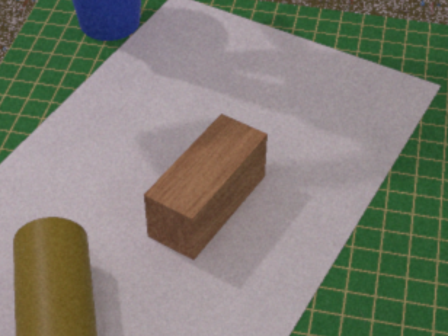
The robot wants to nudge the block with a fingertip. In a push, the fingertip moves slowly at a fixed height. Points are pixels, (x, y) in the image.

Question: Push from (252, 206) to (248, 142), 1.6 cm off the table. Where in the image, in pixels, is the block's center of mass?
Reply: (207, 185)

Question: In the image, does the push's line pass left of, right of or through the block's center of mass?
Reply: Right of it

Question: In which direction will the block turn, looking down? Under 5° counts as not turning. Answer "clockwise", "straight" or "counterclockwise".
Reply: counterclockwise
